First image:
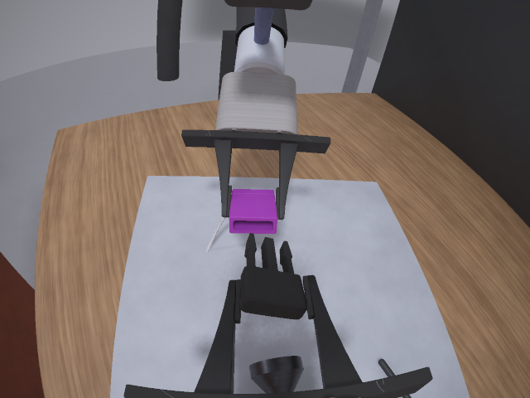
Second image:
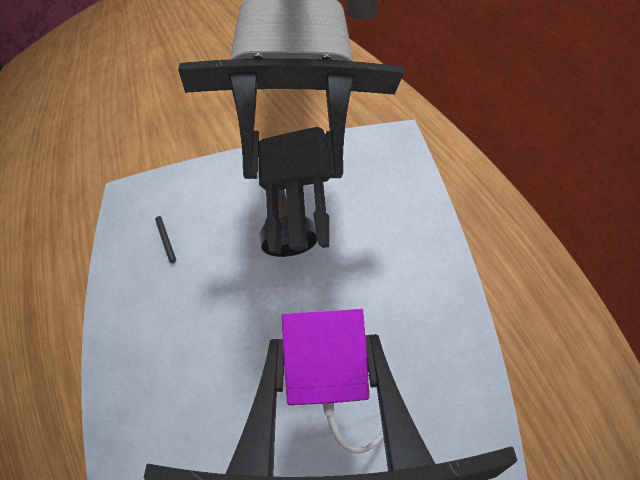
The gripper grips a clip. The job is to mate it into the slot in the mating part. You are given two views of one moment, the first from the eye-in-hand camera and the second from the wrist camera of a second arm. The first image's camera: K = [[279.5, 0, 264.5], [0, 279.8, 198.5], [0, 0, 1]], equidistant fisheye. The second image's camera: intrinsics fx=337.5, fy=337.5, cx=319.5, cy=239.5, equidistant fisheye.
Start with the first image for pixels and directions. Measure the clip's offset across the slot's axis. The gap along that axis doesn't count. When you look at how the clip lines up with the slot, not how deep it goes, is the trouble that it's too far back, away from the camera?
No
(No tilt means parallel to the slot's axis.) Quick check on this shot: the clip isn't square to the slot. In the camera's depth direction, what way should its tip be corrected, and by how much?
Toward the camera, 4°
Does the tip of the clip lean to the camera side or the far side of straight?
It leans to the far side, by 4°.
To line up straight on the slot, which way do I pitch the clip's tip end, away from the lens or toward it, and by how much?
Toward the lens, 4°
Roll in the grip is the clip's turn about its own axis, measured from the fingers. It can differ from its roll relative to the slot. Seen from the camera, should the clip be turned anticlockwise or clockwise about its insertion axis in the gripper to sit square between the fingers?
Anticlockwise
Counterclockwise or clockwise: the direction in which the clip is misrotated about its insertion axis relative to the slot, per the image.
clockwise
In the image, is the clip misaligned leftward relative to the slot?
No
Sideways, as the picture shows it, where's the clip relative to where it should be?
Too far right
